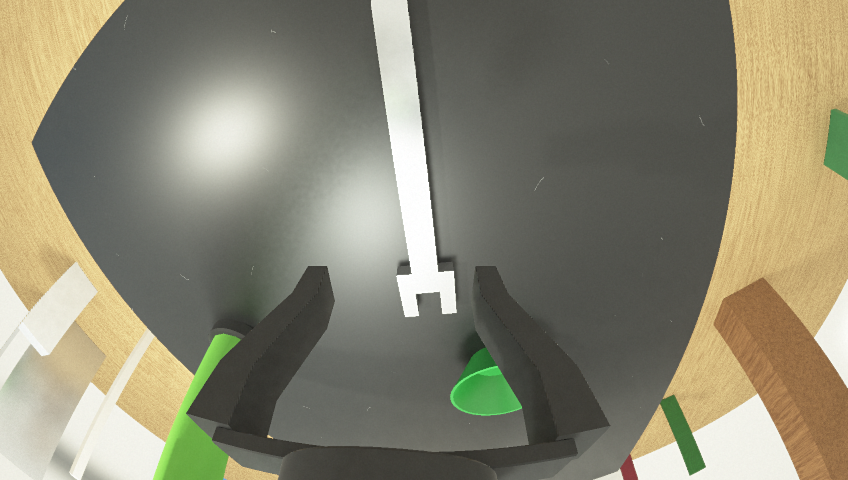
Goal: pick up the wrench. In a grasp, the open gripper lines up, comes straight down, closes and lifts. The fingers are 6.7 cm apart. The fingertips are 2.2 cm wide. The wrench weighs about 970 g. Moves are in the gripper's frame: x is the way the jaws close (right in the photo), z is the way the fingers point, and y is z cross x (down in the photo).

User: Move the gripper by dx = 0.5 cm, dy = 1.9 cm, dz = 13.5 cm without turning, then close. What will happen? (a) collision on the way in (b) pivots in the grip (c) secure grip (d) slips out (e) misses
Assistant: c
